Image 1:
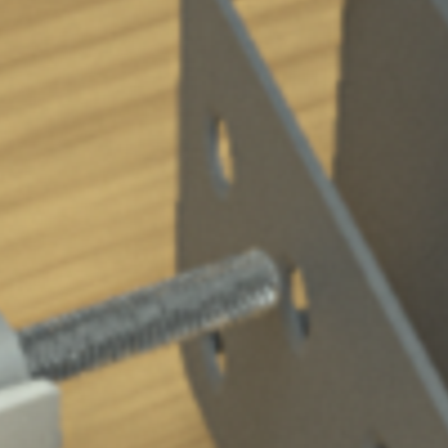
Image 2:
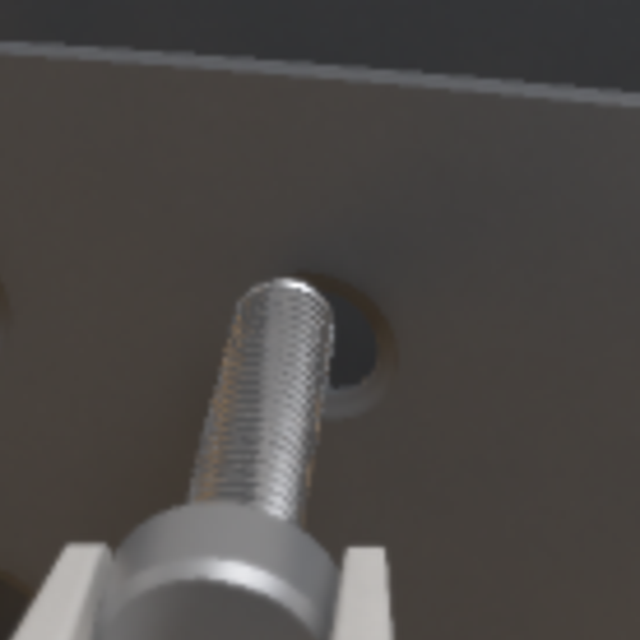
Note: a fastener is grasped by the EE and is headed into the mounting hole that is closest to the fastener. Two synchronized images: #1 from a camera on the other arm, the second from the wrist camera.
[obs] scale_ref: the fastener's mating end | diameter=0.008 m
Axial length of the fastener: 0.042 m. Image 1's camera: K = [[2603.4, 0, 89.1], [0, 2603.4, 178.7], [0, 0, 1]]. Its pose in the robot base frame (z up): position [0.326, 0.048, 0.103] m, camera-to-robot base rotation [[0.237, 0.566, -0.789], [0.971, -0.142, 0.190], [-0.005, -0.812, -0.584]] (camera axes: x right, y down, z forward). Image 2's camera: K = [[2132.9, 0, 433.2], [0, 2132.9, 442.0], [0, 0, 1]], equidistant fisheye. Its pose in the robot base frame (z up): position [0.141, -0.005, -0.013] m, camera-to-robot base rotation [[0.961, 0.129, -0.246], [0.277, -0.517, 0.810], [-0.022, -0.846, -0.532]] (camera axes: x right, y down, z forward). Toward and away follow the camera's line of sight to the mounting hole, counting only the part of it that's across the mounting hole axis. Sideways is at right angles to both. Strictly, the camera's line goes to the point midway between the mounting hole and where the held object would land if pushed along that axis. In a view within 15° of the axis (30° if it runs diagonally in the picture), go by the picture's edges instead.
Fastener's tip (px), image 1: (265, 279)
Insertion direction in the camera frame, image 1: [0.97, -0.14, 0.19]
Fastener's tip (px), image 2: (284, 322)
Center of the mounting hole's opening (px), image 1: (292, 305)
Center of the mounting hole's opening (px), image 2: (318, 347)
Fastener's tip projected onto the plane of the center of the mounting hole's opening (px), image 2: (297, 303)
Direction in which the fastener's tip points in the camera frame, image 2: [0.05, -0.55, 0.84]
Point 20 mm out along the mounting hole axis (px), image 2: (226, 484)
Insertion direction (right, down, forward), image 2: [0.28, -0.52, 0.81]

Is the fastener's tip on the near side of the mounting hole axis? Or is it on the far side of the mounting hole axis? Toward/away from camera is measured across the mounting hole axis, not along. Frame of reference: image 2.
Near side

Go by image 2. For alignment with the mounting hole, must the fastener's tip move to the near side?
No

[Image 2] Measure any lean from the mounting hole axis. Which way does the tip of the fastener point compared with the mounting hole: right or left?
Left
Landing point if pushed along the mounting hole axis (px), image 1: (290, 275)
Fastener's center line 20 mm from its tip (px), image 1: (119, 328)
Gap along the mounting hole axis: 3.1 mm
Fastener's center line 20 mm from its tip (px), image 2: (253, 469)
